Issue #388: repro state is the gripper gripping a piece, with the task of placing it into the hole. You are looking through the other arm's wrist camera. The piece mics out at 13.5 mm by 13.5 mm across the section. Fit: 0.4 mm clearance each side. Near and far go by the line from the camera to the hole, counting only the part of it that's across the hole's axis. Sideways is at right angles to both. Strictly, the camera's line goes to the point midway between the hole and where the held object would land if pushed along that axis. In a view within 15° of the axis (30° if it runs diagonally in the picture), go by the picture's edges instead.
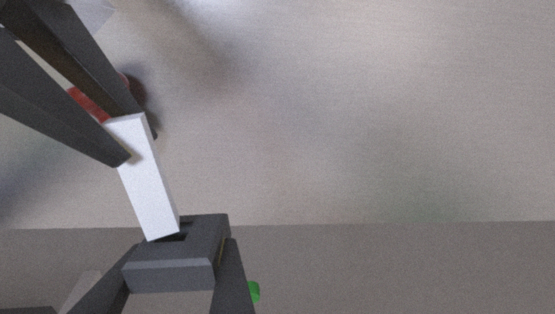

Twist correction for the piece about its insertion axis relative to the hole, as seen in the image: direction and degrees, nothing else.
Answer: clockwise 21°
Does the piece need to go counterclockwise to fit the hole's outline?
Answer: No
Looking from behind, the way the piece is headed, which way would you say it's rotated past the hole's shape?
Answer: Counterclockwise.
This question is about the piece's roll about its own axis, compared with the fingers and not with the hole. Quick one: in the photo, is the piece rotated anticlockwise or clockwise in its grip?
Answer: It's rotated anticlockwise in its grip.
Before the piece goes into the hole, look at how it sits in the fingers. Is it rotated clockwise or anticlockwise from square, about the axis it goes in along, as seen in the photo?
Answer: It's rotated anticlockwise from square.
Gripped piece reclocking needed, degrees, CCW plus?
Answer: -21°
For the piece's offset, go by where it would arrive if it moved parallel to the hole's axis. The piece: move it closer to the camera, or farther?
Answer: Closer
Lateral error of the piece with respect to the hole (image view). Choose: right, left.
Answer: Left
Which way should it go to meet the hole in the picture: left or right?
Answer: Right
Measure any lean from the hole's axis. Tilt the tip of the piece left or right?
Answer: Left
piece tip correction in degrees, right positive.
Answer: -3
